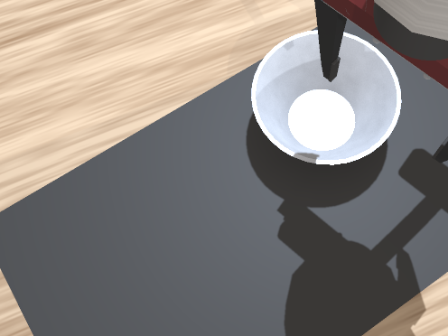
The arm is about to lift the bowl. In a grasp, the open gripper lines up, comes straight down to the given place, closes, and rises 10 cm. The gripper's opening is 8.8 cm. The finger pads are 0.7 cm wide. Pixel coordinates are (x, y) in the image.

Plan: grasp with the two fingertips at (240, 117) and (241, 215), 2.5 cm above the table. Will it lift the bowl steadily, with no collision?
No.
